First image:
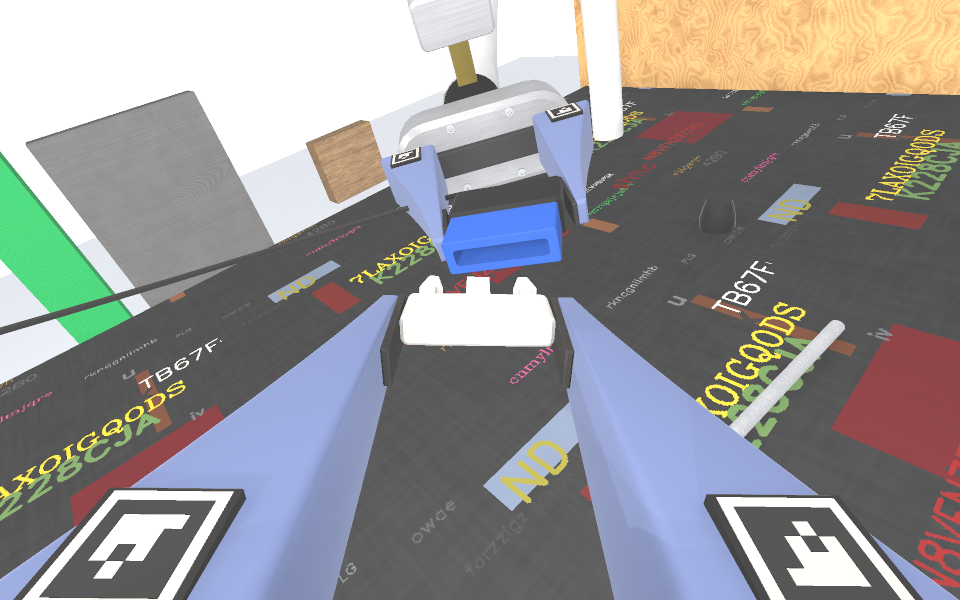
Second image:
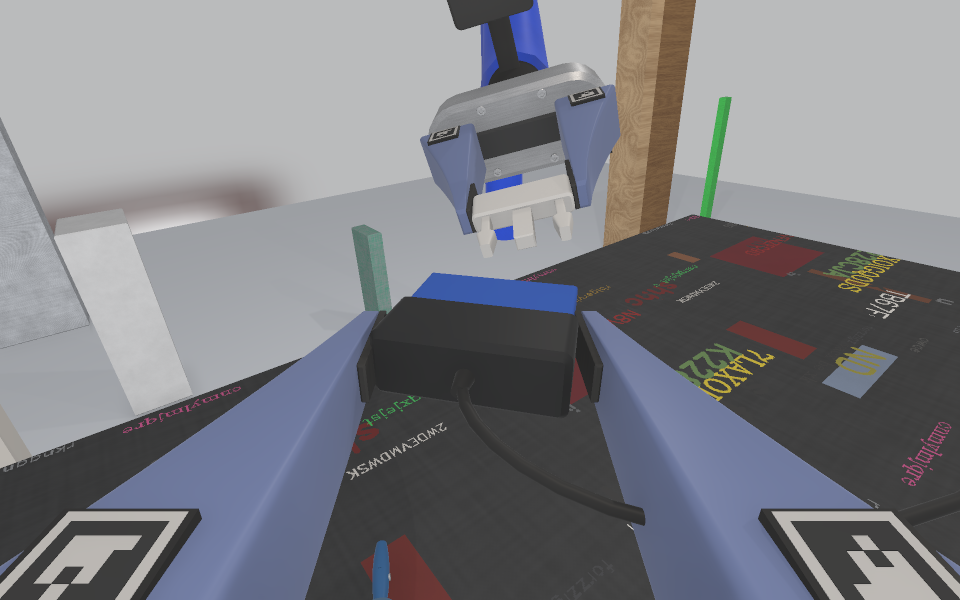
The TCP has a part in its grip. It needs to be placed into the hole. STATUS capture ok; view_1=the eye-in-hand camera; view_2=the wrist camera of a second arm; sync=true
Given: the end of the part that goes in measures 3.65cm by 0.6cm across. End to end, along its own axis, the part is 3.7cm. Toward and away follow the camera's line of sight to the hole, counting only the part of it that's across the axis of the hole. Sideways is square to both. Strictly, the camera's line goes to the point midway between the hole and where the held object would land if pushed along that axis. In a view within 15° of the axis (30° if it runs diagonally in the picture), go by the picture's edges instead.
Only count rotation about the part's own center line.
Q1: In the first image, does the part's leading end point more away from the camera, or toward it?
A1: Away
